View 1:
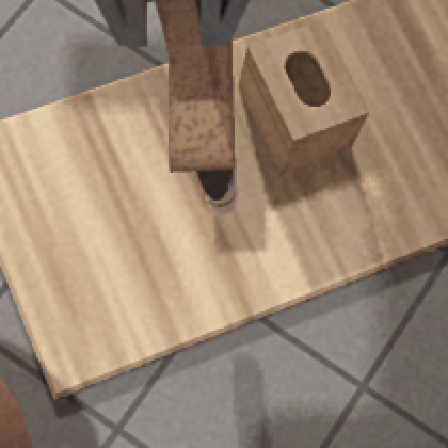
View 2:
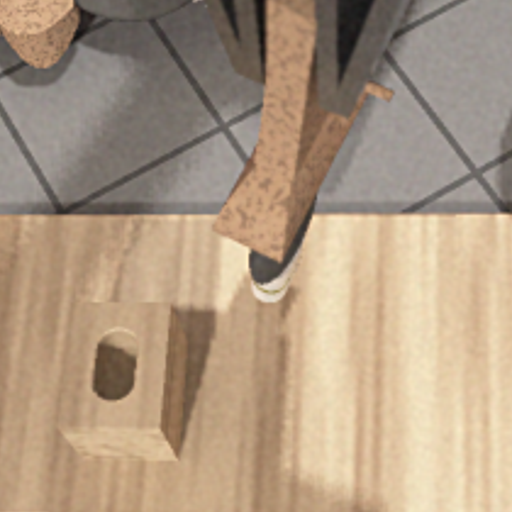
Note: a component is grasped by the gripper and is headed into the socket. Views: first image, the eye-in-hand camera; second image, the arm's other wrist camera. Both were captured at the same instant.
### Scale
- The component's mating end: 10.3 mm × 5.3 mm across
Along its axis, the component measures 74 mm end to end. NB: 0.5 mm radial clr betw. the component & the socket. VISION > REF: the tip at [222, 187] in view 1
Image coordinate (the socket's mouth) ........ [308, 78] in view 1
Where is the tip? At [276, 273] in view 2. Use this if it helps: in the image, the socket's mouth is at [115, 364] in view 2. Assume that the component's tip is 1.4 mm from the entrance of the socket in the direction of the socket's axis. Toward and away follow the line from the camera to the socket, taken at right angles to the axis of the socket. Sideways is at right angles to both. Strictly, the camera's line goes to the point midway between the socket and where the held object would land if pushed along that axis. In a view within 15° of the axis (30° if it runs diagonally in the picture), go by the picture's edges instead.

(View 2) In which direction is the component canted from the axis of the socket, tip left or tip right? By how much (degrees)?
Left, 7°
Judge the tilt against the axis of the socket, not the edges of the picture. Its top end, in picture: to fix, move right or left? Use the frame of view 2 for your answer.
left
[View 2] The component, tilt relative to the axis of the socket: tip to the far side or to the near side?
Far side
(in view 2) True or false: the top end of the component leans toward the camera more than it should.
True
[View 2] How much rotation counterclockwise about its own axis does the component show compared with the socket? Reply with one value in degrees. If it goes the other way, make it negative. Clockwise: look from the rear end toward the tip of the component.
-22
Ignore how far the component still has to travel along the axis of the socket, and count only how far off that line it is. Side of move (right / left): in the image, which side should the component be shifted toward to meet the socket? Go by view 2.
Left
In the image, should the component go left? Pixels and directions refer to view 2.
Yes
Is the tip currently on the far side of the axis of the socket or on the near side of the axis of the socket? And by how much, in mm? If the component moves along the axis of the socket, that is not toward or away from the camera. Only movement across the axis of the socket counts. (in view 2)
Far side, 3.7 mm
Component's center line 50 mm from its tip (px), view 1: [189, 30]
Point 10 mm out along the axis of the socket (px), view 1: [318, 49]
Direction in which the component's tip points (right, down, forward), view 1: [0.11, 0.28, 0.95]
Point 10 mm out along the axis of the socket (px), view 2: [98, 336]
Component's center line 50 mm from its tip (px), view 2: [301, 97]
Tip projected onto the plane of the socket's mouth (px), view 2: [277, 277]
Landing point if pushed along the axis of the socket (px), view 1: [221, 191]
